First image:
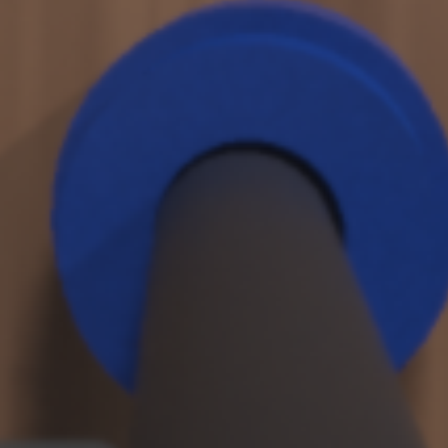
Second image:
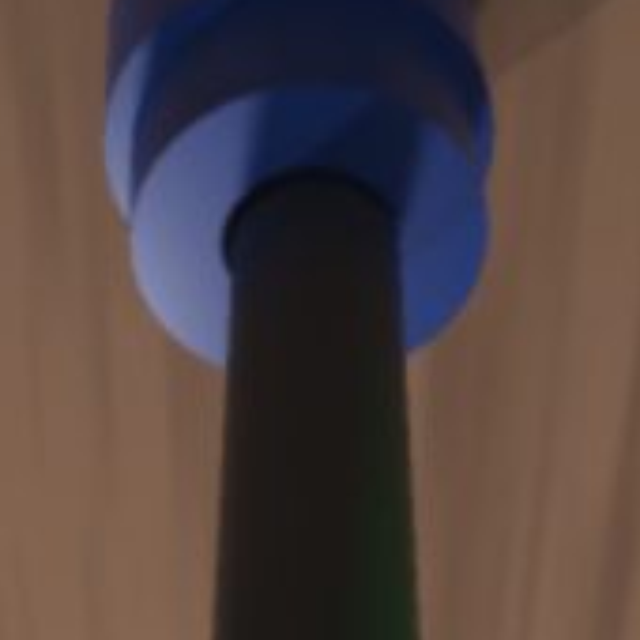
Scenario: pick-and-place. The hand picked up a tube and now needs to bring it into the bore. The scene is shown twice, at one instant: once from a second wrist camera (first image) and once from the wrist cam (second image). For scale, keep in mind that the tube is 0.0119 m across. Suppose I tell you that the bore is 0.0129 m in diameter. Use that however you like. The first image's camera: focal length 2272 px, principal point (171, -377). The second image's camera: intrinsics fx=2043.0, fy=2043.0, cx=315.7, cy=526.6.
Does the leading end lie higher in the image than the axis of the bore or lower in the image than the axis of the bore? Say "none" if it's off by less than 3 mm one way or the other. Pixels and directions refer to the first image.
none

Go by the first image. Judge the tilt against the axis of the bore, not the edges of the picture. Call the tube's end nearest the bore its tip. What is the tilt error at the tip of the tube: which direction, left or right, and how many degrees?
Left, 4°

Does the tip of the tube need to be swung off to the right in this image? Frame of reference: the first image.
Yes.
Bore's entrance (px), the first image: (249, 238)
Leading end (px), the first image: (243, 244)
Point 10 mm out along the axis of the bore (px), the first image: (243, 261)
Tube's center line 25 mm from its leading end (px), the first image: (253, 315)
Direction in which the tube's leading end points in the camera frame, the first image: [0.01, 0.12, 0.99]
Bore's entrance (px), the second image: (310, 243)
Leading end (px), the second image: (316, 255)
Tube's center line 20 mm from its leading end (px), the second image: (316, 435)
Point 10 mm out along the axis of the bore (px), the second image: (319, 328)
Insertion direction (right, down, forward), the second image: [-0.06, -0.68, 0.73]
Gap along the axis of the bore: 0.0016 m
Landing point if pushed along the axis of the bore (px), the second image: (314, 241)
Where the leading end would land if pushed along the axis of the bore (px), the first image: (244, 240)

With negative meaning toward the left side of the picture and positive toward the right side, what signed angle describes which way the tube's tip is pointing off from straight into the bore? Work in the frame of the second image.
+3°

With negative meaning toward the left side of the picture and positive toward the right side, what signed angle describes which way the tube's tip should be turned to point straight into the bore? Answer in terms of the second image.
-3°
